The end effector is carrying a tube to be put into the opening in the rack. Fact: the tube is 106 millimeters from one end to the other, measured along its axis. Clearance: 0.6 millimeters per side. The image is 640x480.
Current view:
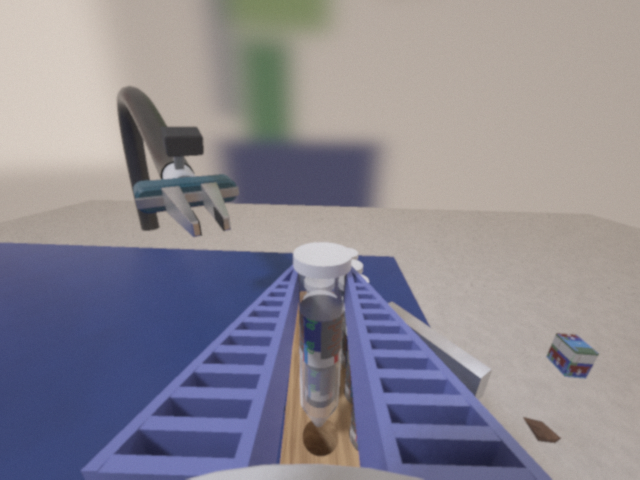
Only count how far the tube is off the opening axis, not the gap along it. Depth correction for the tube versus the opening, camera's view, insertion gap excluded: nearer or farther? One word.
farther

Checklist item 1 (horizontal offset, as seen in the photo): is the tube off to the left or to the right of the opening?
Left

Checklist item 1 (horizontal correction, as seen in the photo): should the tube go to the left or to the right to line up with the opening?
Right
